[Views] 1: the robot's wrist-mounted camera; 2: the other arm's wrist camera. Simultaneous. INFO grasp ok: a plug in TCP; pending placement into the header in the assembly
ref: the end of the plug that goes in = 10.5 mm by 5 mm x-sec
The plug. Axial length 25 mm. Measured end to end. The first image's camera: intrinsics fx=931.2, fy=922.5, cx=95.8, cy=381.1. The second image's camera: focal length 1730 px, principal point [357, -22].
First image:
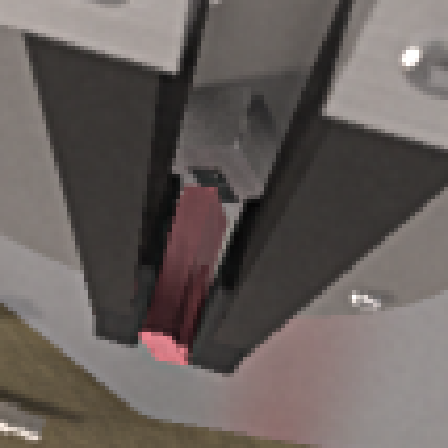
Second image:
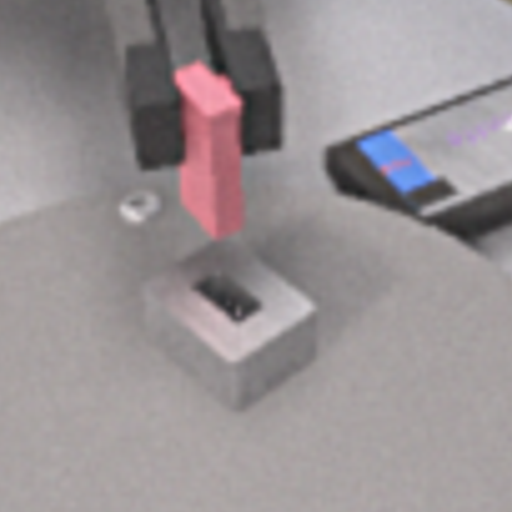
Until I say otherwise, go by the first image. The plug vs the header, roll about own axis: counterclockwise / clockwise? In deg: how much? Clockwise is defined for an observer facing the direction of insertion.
clockwise, 9°
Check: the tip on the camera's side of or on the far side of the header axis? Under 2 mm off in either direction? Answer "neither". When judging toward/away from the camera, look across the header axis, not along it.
camera's side
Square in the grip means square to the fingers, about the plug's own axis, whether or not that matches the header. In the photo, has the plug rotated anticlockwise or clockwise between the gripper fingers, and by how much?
It has rotated 21° anticlockwise between the fingers.
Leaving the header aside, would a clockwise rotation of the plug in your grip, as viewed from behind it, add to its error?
No
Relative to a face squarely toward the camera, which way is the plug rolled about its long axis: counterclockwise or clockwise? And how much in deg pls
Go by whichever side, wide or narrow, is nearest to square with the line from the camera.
Hard to tell from this view: probably between 3° clockwise and 27° counterclockwise. A closer look or another angle would help.
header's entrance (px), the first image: [214, 185]
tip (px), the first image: [207, 202]
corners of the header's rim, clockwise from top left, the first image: [186, 166], [218, 167], [241, 202], [211, 202]
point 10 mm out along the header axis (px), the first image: [198, 236]
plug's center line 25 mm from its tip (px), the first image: [163, 346]
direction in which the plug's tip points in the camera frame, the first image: [0.29, -0.92, 0.25]
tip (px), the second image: [213, 216]
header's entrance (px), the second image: [228, 296]
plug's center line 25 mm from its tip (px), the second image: [204, 90]
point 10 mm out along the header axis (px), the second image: [225, 248]
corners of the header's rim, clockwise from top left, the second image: [190, 286], [219, 268], [266, 306], [237, 325]
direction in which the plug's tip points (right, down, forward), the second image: [0.00, 0.82, 0.57]
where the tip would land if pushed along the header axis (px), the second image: [215, 255]
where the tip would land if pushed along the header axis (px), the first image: [221, 157]
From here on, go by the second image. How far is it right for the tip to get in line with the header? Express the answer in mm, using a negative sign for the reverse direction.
1.5
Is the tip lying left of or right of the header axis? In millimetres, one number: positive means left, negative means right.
1.5
